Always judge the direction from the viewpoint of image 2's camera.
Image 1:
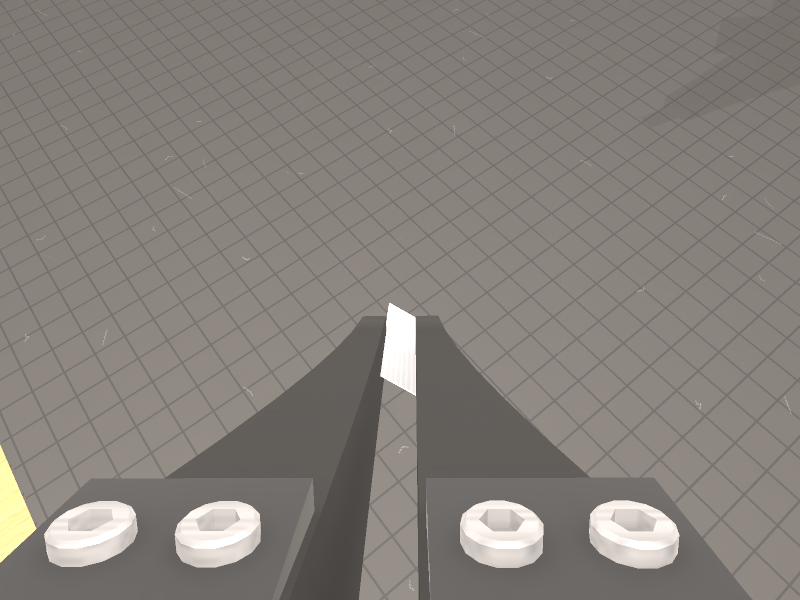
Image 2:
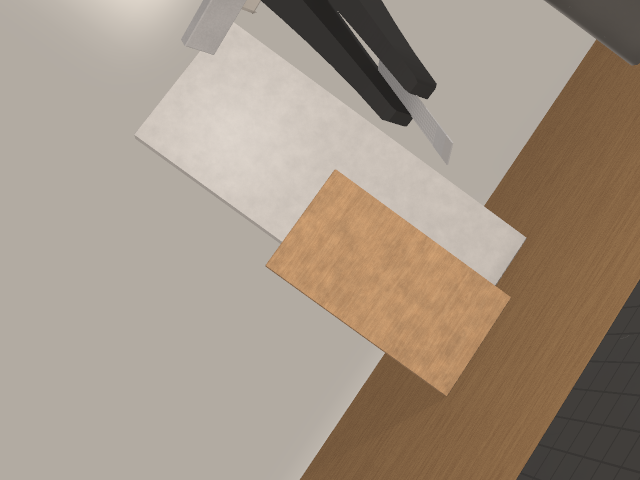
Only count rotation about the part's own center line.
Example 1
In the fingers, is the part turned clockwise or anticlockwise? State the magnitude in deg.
Anticlockwise, 31 deg

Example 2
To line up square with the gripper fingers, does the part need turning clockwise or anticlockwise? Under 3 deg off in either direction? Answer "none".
Clockwise

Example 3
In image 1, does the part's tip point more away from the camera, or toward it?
Away
